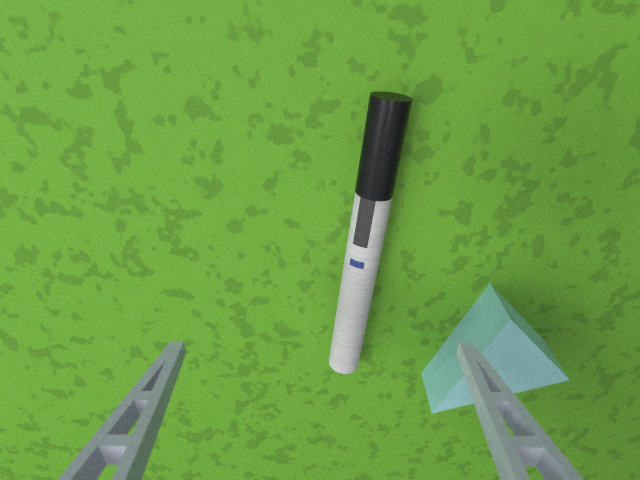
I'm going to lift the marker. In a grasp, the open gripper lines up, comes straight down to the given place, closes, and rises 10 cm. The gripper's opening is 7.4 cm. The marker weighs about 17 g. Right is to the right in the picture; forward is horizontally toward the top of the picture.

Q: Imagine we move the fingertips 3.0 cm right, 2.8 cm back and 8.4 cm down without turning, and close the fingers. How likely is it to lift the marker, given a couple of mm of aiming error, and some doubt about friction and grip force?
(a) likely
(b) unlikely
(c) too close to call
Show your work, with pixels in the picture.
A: Open fingertips: (307, 263) and (463, 263)
Their height above the table: 0.5 cm
Way in: clear.
The fingers overlap it by 1.1 cm from their tips.
Width at the pads: 1.5 cm
Once gripped, the pads press on it head-on.
Weight: about 17 g
Center of mass: (363, 252), 0.8 cm horizontally from the middle of where it's gripped
The pads can hold that.
Answer: a
